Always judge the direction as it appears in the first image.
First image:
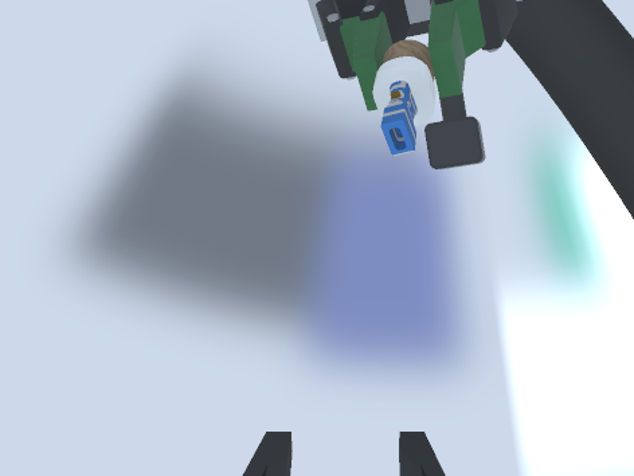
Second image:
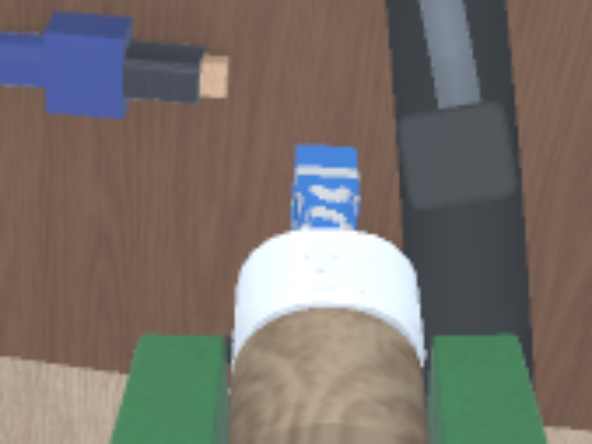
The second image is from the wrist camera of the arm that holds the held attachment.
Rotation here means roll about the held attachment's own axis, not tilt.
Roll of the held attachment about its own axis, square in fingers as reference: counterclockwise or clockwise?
Counterclockwise
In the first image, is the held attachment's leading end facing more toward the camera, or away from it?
Toward
